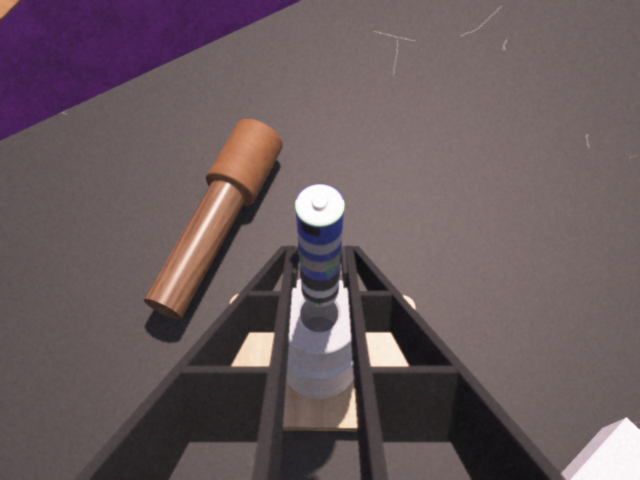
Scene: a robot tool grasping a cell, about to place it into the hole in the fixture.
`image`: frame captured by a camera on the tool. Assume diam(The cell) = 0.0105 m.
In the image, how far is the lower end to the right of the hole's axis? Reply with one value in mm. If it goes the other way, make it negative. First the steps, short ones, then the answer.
Lower end at x=320, y=290, hole at x=319, y=312
Gap along the axis ≈ 11.5 mm
Pushed straight in, it lands at x=320, y=304
Its miss has a component of 1.0 px to the right
Scale that way ≈ 3.43 px/mm
Offset = 1.0 / 3.43 = 0.3 mm
Final answer: 0.3

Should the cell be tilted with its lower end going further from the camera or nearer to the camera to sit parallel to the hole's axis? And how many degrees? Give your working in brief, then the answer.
Lower end at x=320, y=290
30 mm back along its center line: x=319, y=236
If it were straight, that would be at x=320, y=241
The difference has a component of 5.1 px further from the camera
At about 3.83 px/mm, that's 5.1 / 3.83 = 1.3 mm
Its tail end leans asin(1.3 / 30) = 2° that way, so its lower end points nearer to the camera
Final answer: 2 degrees further

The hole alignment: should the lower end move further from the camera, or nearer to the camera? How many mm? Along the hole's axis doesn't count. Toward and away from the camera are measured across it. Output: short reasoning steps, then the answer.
Lower end at x=320, y=290, hole at x=319, y=312
Gap along the axis ≈ 11.5 mm
Pushed straight in, it lands at x=320, y=304
Its miss has a component of 7.9 px further from the camera
Scale that way ≈ 3.23 px/mm
Offset = 7.9 / 3.23 = 2.4 mm
Final answer: 2.4 mm nearer

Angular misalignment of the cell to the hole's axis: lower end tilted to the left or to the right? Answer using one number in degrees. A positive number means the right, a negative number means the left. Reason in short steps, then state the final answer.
Lower end at x=320, y=290
30 mm back along its center line: x=319, y=236
If it were straight, that would be at x=320, y=241
The difference has a component of 0.3 px to the left
At about 4.29 px/mm, that's 0.3 / 4.29 = 0.1 mm
Its tail end leans asin(0.1 / 30) = 0° that way
Final answer: 0
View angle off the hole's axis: 20 degrees
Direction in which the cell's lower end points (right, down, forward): [0.00, 0.49, 0.87]
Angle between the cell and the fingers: 53 degrees
